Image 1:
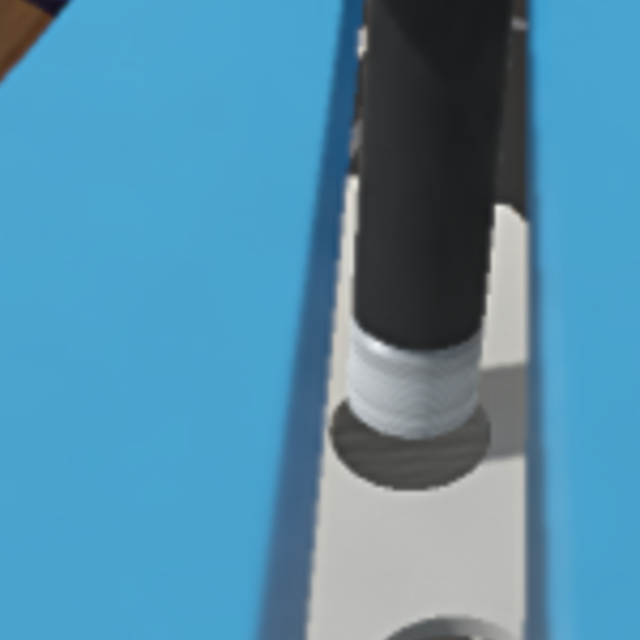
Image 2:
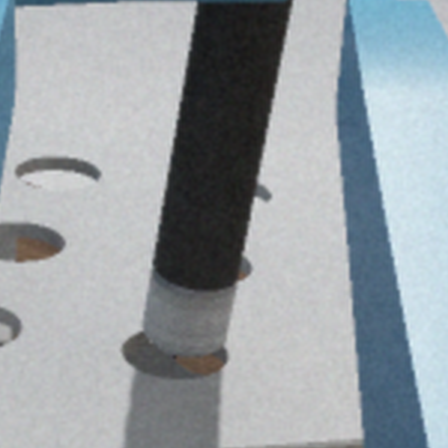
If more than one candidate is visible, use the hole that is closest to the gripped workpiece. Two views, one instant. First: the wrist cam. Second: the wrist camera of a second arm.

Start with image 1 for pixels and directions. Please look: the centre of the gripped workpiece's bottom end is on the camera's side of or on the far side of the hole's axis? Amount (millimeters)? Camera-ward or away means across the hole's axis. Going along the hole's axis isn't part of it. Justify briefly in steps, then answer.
Image 1: leading end at [411, 406], hole at [410, 431]
Image 2: leading end at [183, 338], hole at [175, 352]
Let g be the gap along the axis, d the offset away from image 1's camera, and s the offset to the right in image 1
s ≈ 0.0 mm
In image 1 it looks 1.8 mm out along the axis: 0.68 g + 0.73 d = 1.8
In image 2 it looks 1.5 mm out along the axis: 0.88 g - 0.13 d - 0.45 s = 1.5
Solving: g = 1.8 mm, d = 0.8 mm
Answer: Far side, 0.8 mm
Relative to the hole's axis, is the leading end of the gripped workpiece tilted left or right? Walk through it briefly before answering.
Leading end at [411, 406]
30 mm back along its center line: [437, 42]
If it were straight, that would be at [422, 69]
The difference has a component of 14.0 px right
At about 15.95 px/mm, that's 14.0 / 15.95 = 0.9 mm
Its top leans asin(0.9 / 30) = 2° that way, so its leading end points left
Answer: Left
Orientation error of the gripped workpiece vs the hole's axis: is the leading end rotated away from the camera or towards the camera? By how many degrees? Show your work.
If it were straight, the gripped workpiece would be seen about 44° from end-on
It's seen about 50° from end-on
Its top leans 50 - 44 = 6° away from the camera, so its leading end points towards the camera
Answer: Towards, 6 deg
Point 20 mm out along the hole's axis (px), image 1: [417, 222]
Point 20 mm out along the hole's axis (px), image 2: [186, 181]
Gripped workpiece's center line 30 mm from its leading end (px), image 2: [229, 84]
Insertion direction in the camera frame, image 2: [-0.05, 0.93, 0.35]
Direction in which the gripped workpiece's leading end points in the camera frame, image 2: [-0.14, 0.90, 0.41]
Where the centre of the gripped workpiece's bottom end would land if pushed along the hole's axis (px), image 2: [181, 354]
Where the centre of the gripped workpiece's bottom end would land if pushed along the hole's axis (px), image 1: [410, 423]
